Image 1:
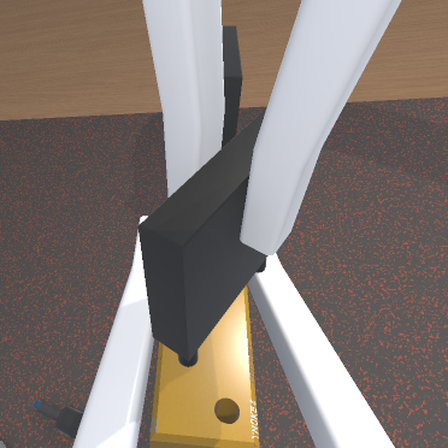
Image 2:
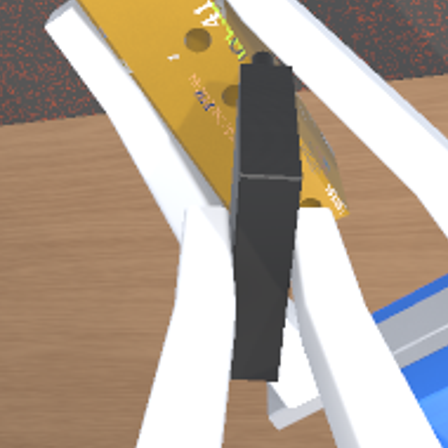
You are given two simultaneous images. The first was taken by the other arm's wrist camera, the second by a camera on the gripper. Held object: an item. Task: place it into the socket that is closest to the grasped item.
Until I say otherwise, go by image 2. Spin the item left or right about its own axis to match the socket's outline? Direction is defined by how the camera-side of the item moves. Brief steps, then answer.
Across its leading end, its midline runs from (245, 129) to (267, 130)
Matched to the socket, that would run from (247, 134) to (266, 125)
So it's rolled about 33° right
Answer: left
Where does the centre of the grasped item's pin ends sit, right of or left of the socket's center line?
left
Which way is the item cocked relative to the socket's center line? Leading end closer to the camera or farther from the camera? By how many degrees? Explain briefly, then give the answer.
Leading end at (256, 130)
50 mm back along its center line: (260, 277)
If it were straight, that would be at (275, 270)
The difference has a component of 5.2 px farther from the camera
At about 4.08 px/mm, that's 5.2 / 4.08 = 1.3 mm
Its tail end leans asin(1.3 / 50) = 1° that way, so its leading end points closer to the camera
Answer: closer, 1°
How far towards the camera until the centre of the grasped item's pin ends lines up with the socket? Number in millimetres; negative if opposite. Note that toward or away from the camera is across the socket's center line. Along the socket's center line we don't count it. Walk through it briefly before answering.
Image 2: leading end at (256, 130), socket at (273, 154)
Image 1: leading end at (225, 309), socket at (225, 340)
Let g be the gap along the axis, d the offset away from image 2's camera, and s the offset to the right in image 2
s ≈ -3.2 mm
In image 2 it looks -6.2 mm out along the axis: 0.56 g + 0.83 d + 0.01 s = -6.2
In image 1 it looks 8.6 mm out along the axis: 0.54 g - 0.82 d - 0.19 s = 8.6
Solving: g = 1.7 mm, d = -8.6 mm
Answer: -8.6
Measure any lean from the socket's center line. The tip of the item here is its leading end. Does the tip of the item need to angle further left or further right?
Further left
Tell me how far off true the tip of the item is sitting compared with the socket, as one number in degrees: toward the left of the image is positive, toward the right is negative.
-3°
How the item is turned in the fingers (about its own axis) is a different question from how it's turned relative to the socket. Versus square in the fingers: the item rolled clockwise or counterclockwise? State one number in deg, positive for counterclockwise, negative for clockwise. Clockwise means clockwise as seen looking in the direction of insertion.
0
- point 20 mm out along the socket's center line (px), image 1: (231, 296)
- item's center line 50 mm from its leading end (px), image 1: (229, 176)
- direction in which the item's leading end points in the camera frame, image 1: [0.08, 0.80, 0.59]
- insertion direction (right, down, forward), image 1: [0.01, 0.80, 0.60]
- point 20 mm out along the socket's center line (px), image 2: (281, 203)
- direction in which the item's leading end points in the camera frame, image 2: [0.06, -0.52, 0.85]
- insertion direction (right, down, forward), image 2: [0.01, -0.49, 0.87]
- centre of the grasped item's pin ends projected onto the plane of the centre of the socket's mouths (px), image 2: (256, 126)
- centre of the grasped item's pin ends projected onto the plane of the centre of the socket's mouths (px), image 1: (224, 312)
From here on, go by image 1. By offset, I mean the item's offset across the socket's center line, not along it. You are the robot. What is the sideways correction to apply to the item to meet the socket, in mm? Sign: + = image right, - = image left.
+1.1 mm
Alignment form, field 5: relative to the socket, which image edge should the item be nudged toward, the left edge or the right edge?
Right edge
